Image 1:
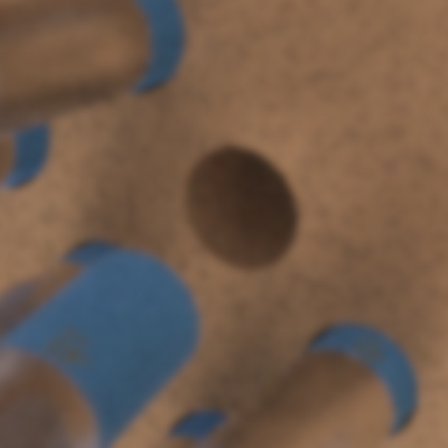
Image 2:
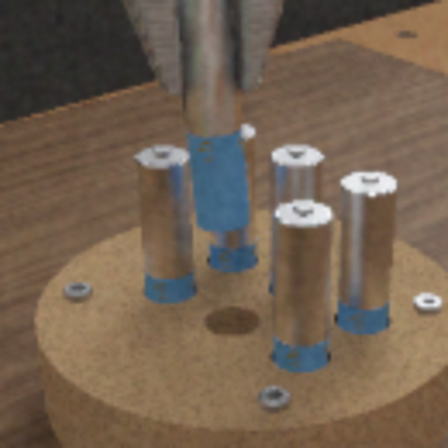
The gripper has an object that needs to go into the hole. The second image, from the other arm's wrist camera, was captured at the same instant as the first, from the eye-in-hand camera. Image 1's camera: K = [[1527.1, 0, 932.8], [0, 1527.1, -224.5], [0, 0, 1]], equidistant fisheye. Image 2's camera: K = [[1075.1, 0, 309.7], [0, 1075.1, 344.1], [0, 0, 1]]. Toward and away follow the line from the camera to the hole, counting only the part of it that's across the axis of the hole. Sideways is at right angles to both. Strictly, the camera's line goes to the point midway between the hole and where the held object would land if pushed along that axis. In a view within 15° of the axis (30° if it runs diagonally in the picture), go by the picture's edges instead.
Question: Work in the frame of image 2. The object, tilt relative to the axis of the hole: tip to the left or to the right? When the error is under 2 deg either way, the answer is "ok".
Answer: Right
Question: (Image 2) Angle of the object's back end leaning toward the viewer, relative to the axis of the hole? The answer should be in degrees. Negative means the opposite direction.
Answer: -5
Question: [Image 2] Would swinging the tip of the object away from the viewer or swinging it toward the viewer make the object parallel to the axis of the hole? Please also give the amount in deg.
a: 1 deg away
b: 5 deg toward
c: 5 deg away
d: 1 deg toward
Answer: c
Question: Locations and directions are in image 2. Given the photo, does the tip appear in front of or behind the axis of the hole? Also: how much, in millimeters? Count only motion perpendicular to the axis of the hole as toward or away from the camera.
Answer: Behind, 2.9 mm
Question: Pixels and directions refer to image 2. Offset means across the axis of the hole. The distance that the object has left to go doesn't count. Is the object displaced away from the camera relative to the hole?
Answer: Yes
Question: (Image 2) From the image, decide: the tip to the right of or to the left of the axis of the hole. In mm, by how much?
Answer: Left, 1.2 mm
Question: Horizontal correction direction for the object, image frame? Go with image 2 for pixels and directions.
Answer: right
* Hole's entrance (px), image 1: (240, 208)
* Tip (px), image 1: (142, 310)
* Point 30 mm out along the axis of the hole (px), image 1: (70, 306)
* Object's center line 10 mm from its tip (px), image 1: (87, 363)
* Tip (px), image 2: (224, 223)
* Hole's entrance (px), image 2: (232, 321)
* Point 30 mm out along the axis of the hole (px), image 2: (229, 185)
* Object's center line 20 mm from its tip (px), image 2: (213, 123)
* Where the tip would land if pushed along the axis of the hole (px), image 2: (226, 314)
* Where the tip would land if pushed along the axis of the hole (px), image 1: (249, 242)
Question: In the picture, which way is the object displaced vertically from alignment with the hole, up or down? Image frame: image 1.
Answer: Down
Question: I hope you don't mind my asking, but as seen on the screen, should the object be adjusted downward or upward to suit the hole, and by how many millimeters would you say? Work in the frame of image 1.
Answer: Upward, 3.0 mm
